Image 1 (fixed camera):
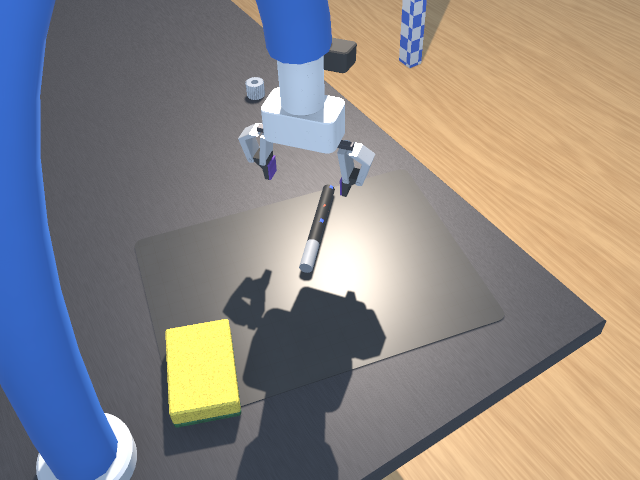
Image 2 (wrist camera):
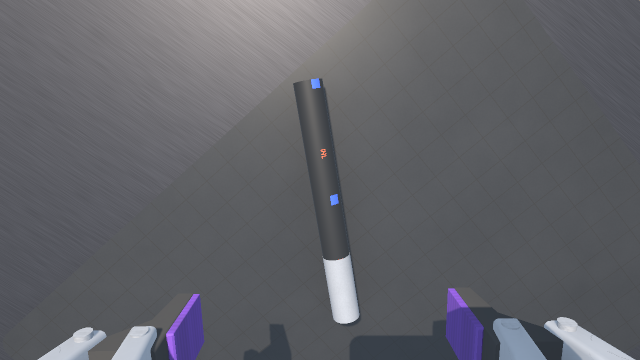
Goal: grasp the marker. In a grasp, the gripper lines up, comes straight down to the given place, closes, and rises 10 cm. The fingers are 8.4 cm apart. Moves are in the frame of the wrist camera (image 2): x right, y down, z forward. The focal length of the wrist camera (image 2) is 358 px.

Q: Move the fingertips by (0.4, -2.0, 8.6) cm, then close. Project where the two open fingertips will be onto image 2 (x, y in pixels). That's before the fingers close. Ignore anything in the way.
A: (257, 226) and (401, 223)

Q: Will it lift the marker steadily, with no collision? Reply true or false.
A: true
